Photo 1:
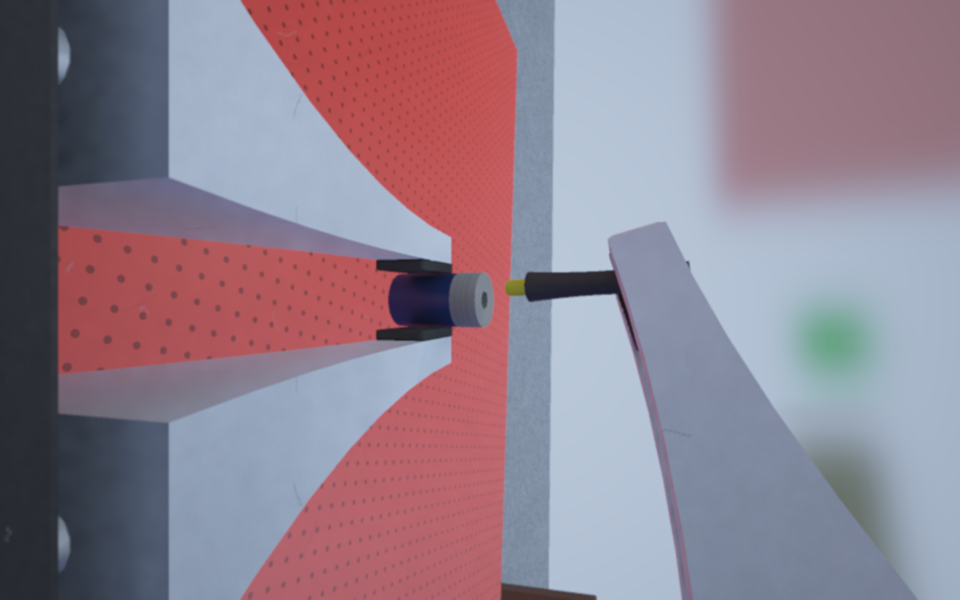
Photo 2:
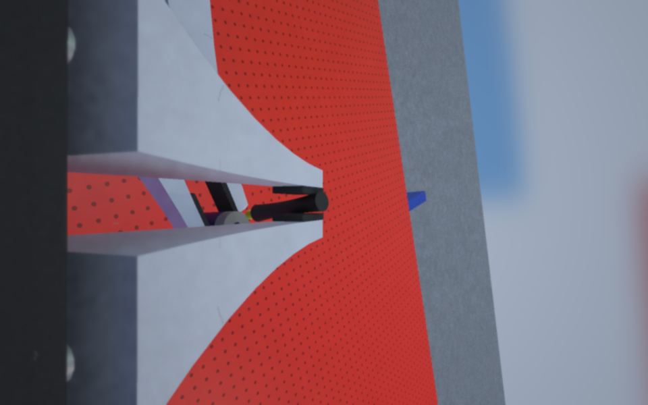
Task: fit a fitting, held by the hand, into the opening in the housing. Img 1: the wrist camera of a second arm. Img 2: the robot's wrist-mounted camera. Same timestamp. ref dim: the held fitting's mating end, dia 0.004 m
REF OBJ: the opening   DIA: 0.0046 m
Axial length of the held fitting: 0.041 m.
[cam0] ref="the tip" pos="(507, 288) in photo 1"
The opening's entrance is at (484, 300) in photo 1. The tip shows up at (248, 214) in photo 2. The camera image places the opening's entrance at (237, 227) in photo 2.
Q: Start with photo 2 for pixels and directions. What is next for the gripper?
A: Swing the fitting's tail end 6° down in the image, pivoting on its tip. Shift the fitting 5.3 mm down in the image. Then slide it straight in.
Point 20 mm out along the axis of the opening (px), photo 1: (562, 300)
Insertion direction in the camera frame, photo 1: [-0.94, 0.00, 0.34]
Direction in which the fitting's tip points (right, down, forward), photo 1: [-0.90, 0.04, 0.42]
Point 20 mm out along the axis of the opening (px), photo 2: (267, 227)
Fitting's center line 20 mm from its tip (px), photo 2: (280, 208)
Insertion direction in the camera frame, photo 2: [-0.77, 0.04, 0.63]
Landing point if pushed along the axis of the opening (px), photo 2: (237, 215)
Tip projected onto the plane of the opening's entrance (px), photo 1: (478, 288)

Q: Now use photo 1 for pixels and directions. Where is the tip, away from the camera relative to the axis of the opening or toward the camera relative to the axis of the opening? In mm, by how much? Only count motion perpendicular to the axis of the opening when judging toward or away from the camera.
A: Toward, 4.4 mm
